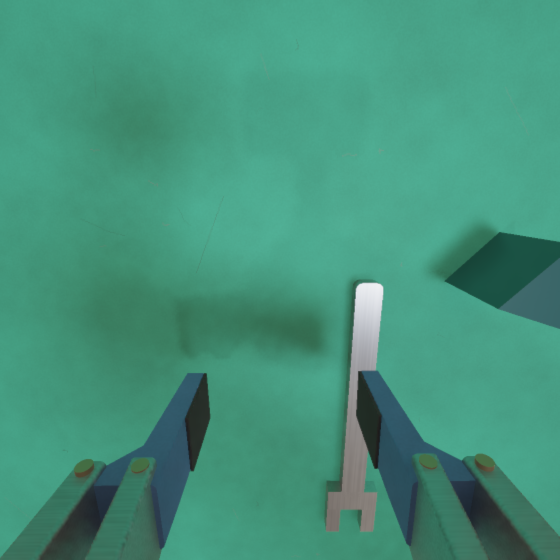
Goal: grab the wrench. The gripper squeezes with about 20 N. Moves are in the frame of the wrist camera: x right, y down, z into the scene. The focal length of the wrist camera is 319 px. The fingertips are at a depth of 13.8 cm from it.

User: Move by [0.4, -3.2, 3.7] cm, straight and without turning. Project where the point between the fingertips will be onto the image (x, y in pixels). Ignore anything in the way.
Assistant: [289, 311]

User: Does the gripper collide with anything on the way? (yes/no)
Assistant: yes

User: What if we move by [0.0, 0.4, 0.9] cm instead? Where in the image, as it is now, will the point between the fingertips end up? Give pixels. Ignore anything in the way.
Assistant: [282, 395]

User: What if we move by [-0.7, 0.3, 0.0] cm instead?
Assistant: [266, 400]

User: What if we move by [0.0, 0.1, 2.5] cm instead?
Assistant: [282, 379]
